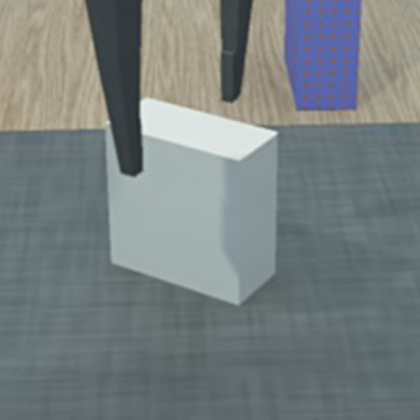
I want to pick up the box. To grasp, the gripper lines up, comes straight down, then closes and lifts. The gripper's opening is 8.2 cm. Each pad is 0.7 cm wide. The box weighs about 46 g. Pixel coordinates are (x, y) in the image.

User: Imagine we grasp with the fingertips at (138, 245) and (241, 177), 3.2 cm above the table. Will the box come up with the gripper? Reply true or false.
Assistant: true
